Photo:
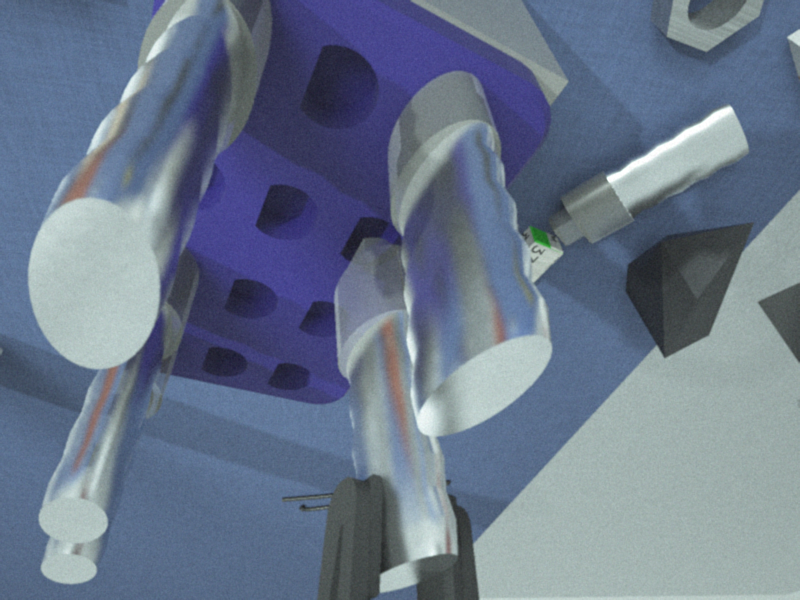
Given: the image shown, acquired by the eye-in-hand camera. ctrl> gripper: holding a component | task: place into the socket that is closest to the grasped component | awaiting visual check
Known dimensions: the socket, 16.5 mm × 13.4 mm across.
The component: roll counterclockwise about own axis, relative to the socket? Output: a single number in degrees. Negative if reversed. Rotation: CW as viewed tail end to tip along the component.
1
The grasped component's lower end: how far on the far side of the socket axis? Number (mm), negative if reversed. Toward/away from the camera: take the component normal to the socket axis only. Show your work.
Tip at x=369, y=257, socket at x=368, y=242
Gap along the axis ≈ 3.6 mm
Pushed straight in, it lands at x=369, y=248
Its miss has a component of 5.3 px away from the camera
Scale that way ≈ 2.96 px/mm
Offset = 5.3 / 2.96 = 1.8 mm
So: 1.8
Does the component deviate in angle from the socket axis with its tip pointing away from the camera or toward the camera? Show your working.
If it were straight, the component would be seen about 43° from end-on
It's seen about 46° from end-on
Its tail end leans 46 - 43 = 3° away from the camera, so its tip points toward the camera
So: toward
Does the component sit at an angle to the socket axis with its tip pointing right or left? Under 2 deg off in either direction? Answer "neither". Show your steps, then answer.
Tip at x=369, y=257
50 mm back along its center line: x=393, y=450
If it were straight, that would be at x=371, y=446
The difference has a component of 22.1 px right
At about 5.42 px/mm, that's 22.1 / 5.42 = 4.1 mm
Its tail end leans asin(4.1 / 50) = 5° that way, so its tip points left
So: left
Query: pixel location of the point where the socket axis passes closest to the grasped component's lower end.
x=368, y=252
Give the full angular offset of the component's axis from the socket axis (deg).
5
